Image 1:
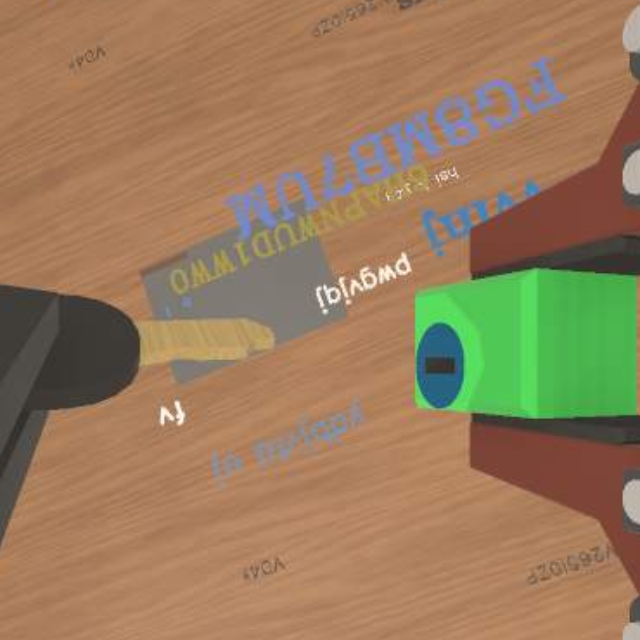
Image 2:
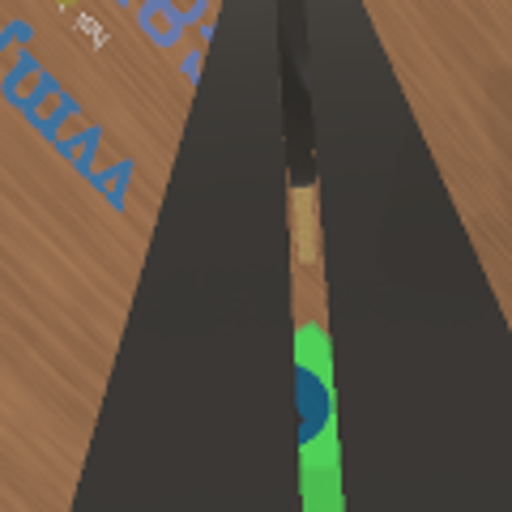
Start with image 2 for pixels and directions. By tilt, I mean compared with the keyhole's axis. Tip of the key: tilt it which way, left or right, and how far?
3.2° to the left
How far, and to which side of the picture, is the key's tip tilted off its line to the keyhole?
3.2° to the right
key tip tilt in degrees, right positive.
3.2
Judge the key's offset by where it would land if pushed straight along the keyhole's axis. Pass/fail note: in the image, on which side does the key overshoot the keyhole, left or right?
Right
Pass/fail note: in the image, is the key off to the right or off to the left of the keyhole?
Off to the right
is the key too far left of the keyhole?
no
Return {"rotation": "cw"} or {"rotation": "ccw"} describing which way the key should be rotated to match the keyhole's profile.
{"rotation": "ccw"}
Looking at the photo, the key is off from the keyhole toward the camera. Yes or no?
No
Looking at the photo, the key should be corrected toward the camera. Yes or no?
Yes
